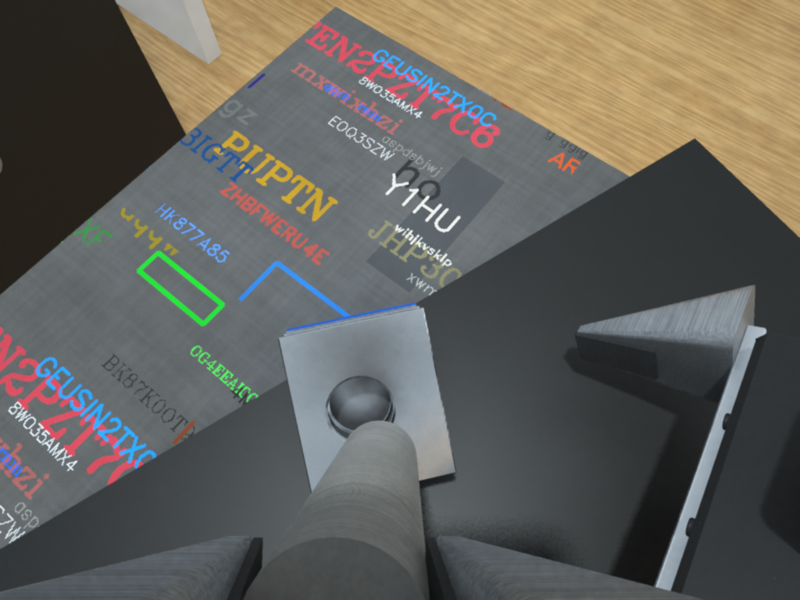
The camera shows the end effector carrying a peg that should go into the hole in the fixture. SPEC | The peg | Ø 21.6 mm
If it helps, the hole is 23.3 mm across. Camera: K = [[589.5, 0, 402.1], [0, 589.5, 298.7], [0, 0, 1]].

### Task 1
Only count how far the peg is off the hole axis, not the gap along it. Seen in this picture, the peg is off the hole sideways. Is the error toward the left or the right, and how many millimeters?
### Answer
Toward the right, 4.8 mm

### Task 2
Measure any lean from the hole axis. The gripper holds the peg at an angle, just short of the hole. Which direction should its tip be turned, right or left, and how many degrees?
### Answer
Left, 5 degrees

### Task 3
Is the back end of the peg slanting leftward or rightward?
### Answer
It slants leftward.

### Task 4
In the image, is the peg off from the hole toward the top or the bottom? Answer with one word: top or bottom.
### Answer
bottom

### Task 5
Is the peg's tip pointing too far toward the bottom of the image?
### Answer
Yes

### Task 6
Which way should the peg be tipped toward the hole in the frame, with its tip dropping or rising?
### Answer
rising
